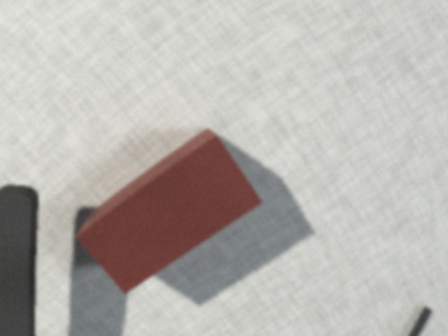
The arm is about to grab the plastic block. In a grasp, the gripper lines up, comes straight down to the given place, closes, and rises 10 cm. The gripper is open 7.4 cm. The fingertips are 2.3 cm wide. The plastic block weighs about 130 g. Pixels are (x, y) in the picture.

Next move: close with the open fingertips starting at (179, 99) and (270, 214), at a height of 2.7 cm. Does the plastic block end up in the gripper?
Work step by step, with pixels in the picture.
Way in: clear.
The fingers overlap it by 1.8 cm from their tips.
Width at the pads: 3.8 cm
Once gripped, the pads press on it head-on.
Weight: about 130 g
Center of mass: (167, 206), 3.7 cm horizontally from the middle of where it's gripped
The pads can hold that.
Answer: Yes.
